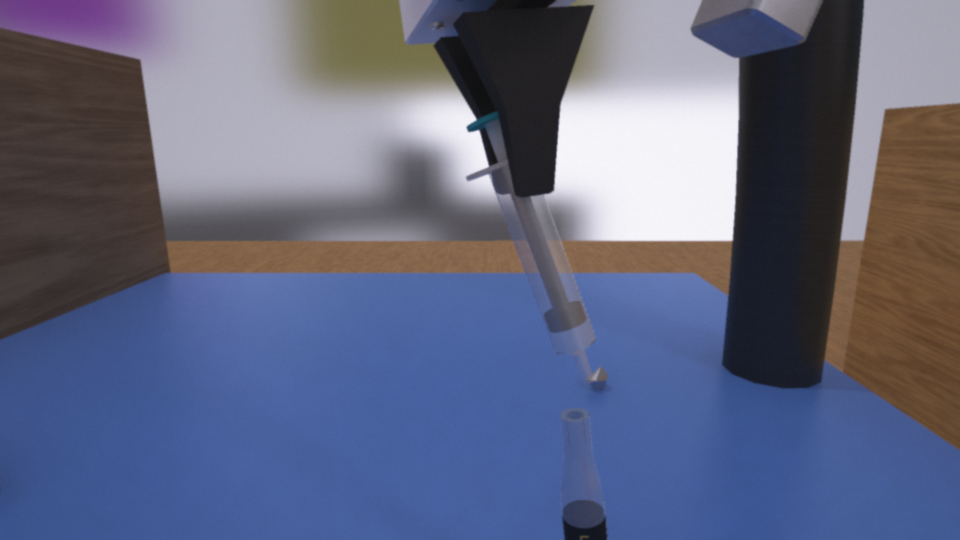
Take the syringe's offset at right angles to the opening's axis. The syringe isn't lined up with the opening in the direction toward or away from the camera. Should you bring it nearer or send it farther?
Nearer

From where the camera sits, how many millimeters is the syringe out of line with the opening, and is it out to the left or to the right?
5.8 mm, to the right

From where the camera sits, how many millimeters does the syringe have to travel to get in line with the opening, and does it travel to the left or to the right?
5.8 mm, to the left

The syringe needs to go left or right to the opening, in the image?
Left

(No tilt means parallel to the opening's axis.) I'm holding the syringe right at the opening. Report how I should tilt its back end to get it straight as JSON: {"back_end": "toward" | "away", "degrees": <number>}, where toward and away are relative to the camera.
{"back_end": "toward", "degrees": 3.2}

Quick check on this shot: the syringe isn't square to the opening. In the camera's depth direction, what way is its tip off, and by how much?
Toward the camera, 3.2°

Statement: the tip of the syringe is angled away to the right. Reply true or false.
true

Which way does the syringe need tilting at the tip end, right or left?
Left

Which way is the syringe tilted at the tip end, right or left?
Right
